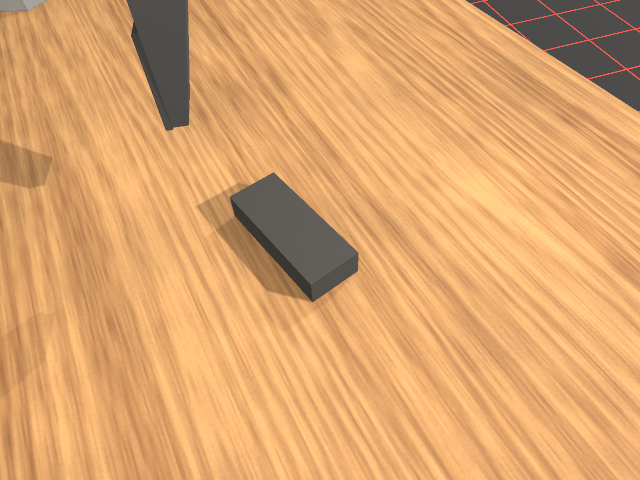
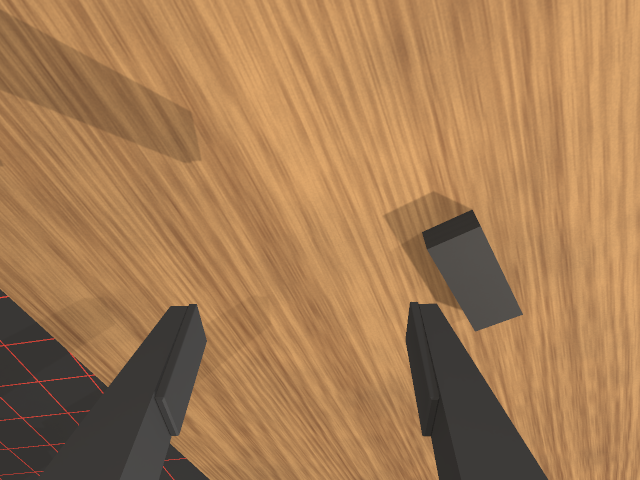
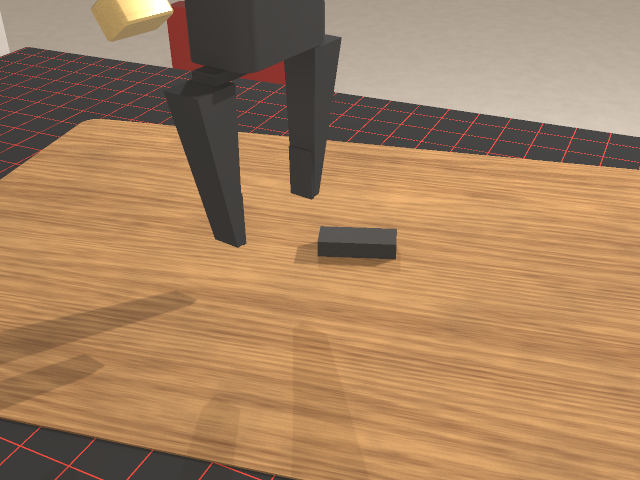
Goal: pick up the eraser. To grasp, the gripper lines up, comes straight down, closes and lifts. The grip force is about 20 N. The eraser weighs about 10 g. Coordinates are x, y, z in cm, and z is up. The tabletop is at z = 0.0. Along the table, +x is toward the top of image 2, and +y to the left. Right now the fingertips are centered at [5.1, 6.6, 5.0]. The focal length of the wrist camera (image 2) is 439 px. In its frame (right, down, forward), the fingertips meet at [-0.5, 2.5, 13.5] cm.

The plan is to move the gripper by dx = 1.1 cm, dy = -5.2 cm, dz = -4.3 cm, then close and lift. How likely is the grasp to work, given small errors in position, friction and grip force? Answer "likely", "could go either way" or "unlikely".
unlikely
